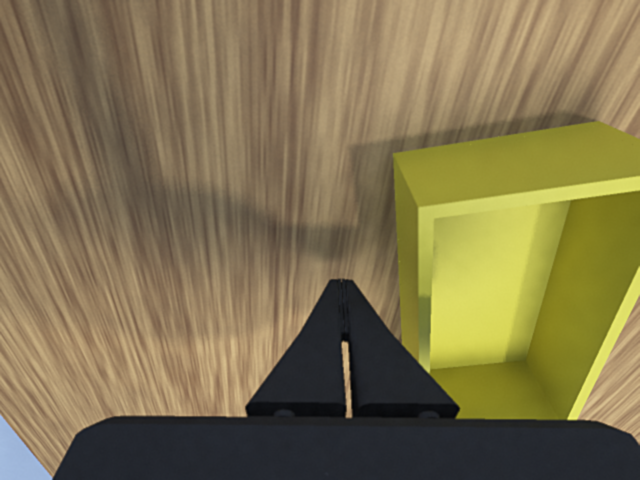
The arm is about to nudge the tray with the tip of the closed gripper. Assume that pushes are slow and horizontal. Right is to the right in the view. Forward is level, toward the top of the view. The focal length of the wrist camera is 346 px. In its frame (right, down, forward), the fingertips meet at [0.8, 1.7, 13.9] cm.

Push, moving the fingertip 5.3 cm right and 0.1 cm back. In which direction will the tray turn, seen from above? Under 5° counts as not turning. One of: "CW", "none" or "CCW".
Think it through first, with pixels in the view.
The push goes from [340, 283] to [472, 284].
In the view, it goes mostly right.
The center of mass is at [488, 301]. Projected to the push's height, it's at [485, 296].
The push's line passes above the center of mass.
Pushing right, above the center of mass, turns it clockwise.
Answer: CW
